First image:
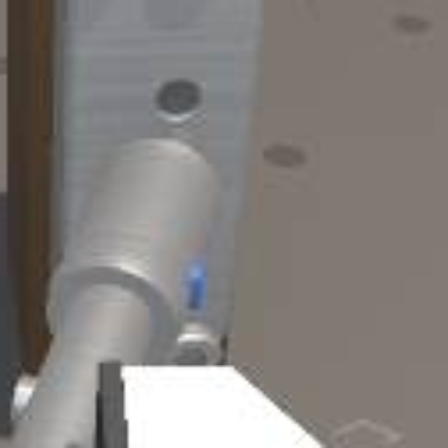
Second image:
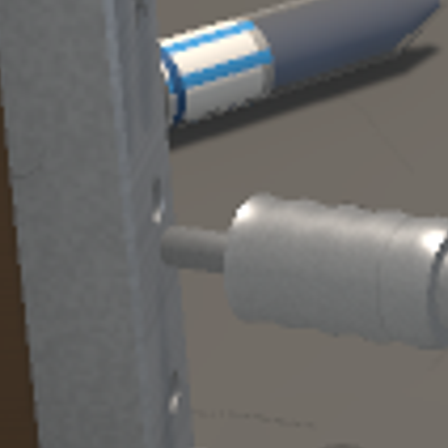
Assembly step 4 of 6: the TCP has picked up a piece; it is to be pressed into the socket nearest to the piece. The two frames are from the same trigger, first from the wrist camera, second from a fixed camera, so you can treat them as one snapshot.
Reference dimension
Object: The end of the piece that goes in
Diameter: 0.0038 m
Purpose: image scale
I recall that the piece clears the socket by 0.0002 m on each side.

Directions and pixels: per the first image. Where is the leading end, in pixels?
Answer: (178, 144)

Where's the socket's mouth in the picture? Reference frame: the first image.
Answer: (178, 99)

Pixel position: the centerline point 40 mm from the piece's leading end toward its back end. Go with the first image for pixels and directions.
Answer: (79, 400)

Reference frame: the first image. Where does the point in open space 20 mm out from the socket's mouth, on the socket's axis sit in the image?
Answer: (218, 217)

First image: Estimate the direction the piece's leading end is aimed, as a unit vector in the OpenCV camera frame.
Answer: [0.28, -0.55, 0.79]

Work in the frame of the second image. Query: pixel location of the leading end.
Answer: (169, 245)

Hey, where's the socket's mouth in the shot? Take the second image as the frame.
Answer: (157, 200)

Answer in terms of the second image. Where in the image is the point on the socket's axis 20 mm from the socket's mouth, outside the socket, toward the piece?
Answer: (371, 199)

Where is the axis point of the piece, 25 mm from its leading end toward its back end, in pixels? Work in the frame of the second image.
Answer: (408, 280)

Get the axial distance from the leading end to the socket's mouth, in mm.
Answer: 0.8 mm

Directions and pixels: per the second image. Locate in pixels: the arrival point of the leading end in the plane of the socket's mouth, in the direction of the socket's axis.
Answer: (161, 245)

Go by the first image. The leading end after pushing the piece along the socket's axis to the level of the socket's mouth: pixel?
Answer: (177, 140)

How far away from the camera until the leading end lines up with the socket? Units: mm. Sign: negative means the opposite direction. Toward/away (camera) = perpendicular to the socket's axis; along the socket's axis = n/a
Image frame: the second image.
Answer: -1.9

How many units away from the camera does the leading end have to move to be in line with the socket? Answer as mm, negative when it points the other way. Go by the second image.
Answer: -1.9

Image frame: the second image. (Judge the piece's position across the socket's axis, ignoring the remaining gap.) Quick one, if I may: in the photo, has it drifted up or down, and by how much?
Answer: Down, 4.2 mm

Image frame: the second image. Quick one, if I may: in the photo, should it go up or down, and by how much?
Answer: Up, 4.2 mm

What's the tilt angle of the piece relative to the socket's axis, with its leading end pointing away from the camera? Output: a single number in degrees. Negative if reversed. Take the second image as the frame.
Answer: 20

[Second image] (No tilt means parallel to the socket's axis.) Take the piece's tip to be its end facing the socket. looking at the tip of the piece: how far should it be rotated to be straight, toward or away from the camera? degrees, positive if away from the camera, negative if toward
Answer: -20°

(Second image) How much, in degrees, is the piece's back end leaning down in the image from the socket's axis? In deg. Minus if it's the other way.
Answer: 7

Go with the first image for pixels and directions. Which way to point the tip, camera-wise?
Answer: Toward the camera.

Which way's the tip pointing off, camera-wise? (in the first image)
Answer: Away from the camera.
